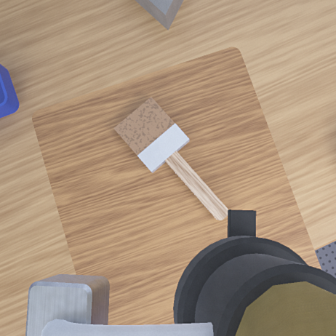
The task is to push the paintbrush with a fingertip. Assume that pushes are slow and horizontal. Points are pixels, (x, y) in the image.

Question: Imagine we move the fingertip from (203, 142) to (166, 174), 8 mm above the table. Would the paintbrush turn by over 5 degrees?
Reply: Yes
